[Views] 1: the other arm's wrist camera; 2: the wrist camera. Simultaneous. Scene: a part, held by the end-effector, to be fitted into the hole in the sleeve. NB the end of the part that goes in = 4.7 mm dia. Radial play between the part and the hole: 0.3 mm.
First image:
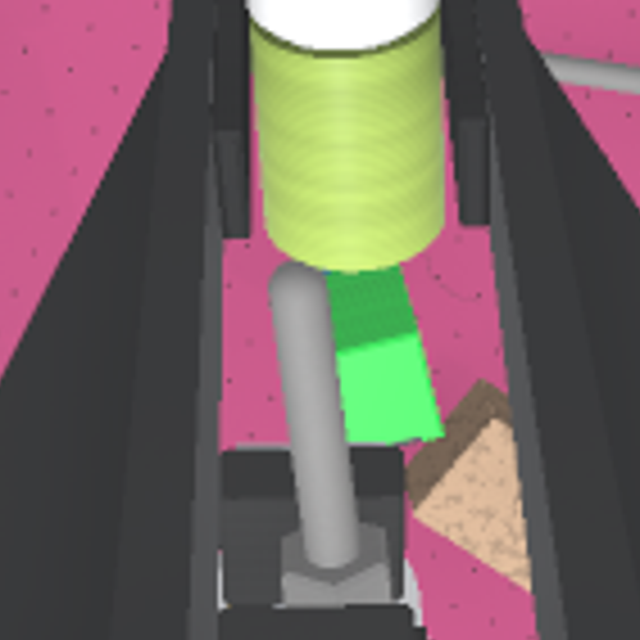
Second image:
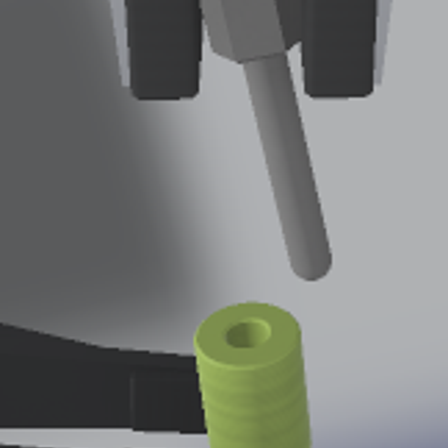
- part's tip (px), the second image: (314, 277)
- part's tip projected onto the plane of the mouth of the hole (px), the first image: (286, 152)
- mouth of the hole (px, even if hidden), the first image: (355, 218)
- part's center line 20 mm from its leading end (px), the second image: (278, 117)
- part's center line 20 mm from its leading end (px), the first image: (322, 469)

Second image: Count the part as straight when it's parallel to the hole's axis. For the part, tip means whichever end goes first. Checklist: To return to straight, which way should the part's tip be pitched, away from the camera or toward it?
The tip should be pitched 4° away from the camera.
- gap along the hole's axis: 1.07 cm
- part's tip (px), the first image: (294, 263)
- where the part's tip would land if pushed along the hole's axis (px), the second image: (321, 353)
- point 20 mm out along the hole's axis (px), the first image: (365, 425)

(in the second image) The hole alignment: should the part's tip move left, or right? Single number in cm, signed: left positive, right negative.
0.86

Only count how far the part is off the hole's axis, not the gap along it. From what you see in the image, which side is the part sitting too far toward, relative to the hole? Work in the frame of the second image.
The right

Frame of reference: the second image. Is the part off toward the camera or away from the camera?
toward the camera

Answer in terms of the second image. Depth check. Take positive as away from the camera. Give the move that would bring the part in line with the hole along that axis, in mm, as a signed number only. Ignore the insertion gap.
+5.3

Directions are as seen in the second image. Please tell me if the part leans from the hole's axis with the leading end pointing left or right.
right

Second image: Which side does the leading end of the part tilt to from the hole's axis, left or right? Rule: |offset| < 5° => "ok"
right
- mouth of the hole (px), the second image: (246, 332)
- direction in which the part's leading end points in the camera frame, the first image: [-0.11, -0.92, -0.38]
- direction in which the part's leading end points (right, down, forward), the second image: [0.23, 0.89, 0.39]
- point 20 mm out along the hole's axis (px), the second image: (228, 190)
